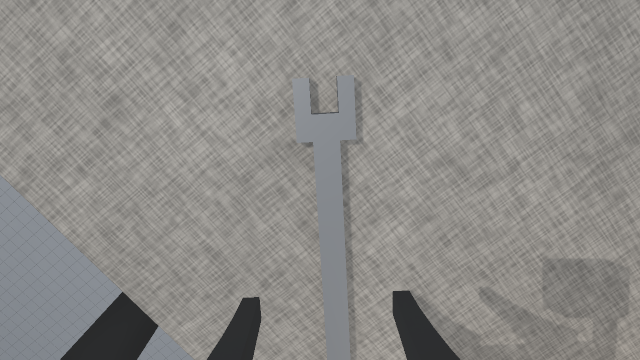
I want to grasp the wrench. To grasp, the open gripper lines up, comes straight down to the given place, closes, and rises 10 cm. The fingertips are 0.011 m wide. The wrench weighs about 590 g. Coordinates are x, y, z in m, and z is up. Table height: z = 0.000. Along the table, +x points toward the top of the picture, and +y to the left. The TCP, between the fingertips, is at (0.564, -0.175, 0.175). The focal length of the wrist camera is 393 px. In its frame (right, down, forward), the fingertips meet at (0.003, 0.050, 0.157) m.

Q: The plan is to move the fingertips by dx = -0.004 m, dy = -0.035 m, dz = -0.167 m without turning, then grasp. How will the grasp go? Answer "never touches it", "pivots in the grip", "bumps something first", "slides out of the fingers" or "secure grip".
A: bumps something first
